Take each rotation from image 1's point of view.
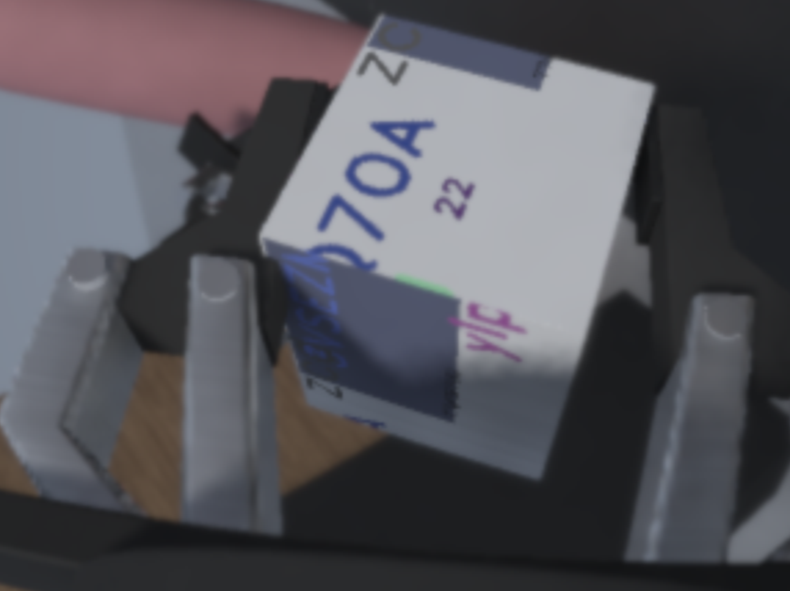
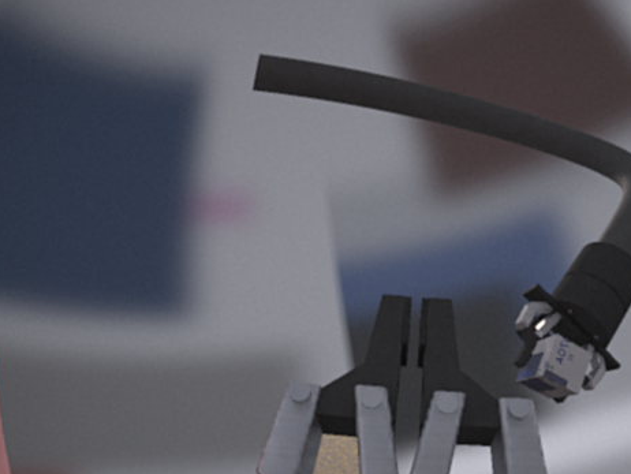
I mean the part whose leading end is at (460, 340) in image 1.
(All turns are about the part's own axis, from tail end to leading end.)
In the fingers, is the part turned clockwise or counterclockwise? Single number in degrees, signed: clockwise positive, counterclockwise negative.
14

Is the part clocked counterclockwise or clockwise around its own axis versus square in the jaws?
Clockwise
